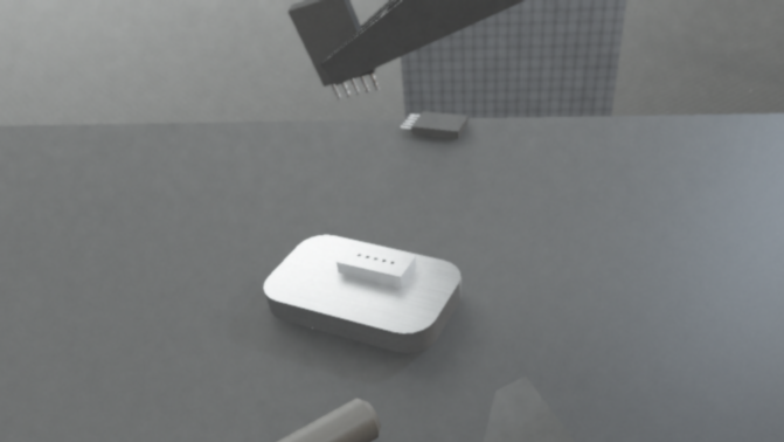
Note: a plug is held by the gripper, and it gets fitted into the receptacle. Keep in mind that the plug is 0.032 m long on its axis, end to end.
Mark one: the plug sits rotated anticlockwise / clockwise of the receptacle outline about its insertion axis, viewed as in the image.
anticlockwise
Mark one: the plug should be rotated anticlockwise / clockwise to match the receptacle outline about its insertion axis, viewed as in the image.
clockwise
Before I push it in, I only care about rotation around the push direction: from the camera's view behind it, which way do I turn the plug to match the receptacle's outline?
Clockwise
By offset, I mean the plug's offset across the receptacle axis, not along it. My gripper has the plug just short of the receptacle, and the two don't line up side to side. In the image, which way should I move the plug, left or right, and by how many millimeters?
Left, 1 mm
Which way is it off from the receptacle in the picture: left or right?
Right
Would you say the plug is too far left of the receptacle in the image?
No
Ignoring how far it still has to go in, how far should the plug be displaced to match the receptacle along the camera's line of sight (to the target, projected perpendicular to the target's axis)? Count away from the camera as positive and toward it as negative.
-13 mm
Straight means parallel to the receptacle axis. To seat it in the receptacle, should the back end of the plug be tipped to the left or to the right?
right
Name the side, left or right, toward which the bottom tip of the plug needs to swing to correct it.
left
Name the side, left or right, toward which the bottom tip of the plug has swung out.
right
